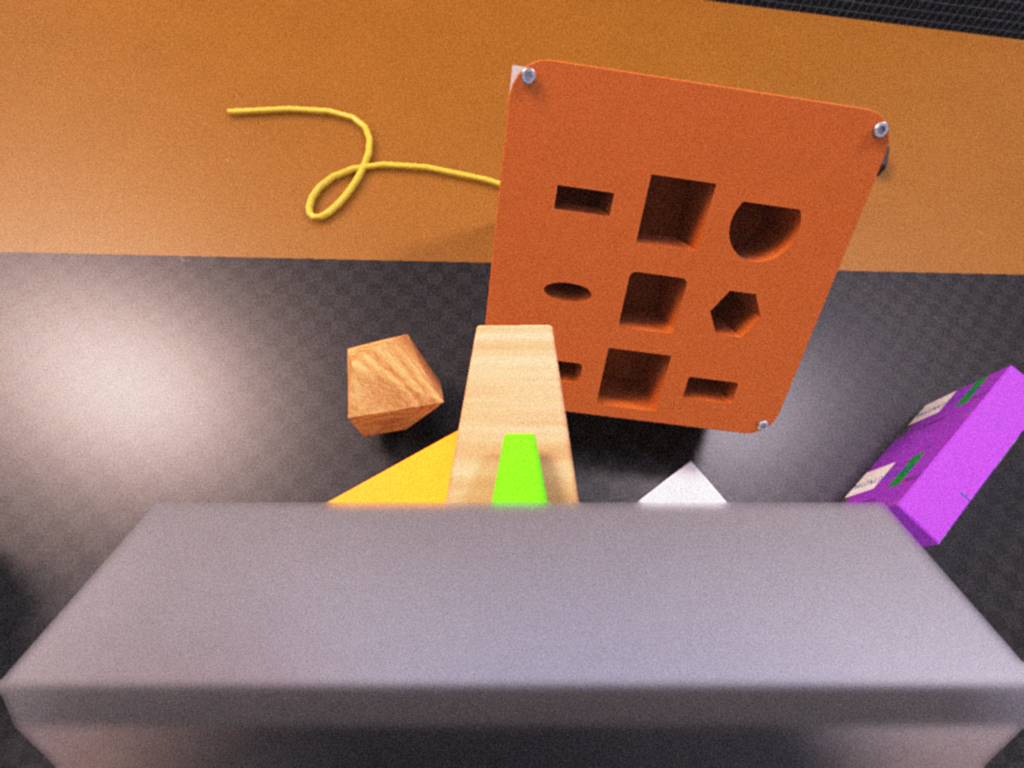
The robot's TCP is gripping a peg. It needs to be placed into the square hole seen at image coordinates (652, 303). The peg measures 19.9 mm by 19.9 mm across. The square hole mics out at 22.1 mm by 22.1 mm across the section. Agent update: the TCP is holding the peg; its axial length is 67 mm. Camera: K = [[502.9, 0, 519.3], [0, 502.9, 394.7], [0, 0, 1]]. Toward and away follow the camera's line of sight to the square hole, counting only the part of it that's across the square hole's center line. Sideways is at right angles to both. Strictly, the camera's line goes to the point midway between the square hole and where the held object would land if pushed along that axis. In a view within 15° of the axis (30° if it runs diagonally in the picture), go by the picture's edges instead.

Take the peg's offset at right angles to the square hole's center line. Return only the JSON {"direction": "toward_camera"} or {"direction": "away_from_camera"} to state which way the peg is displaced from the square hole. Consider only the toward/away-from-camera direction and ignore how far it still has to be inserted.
{"direction": "toward_camera"}

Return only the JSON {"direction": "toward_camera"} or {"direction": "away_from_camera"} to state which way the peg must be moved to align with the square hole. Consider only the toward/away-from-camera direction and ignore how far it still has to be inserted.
{"direction": "away_from_camera"}

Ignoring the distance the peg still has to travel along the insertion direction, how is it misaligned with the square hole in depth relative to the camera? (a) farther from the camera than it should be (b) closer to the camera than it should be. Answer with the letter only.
b

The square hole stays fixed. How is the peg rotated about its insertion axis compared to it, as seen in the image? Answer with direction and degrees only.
counterclockwise 7 degrees

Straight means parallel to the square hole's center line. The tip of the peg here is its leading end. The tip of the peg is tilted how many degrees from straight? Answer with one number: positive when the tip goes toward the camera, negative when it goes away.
+4°

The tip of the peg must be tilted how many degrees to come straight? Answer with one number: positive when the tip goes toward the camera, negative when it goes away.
-4°

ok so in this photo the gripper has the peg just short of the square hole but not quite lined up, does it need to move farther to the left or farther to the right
farther to the right
